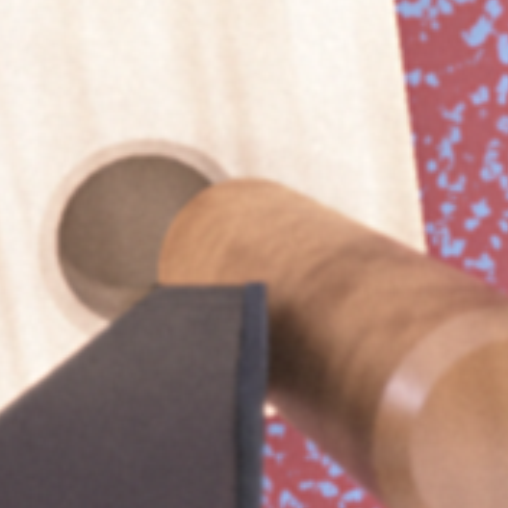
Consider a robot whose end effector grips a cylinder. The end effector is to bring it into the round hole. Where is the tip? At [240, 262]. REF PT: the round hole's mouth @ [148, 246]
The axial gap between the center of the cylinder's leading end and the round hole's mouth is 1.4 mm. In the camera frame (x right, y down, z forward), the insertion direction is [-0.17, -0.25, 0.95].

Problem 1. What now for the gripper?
Swing the cylinder's rear end 10 degrees to the left, pivoting on its tip. Shift the cylinder 9.6 mm to the left and 1.7 mm toward the top of the picture. Then slide it straight in.
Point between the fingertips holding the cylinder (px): [412, 334]
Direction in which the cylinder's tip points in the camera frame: [-0.34, -0.23, 0.91]
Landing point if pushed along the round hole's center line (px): [238, 259]
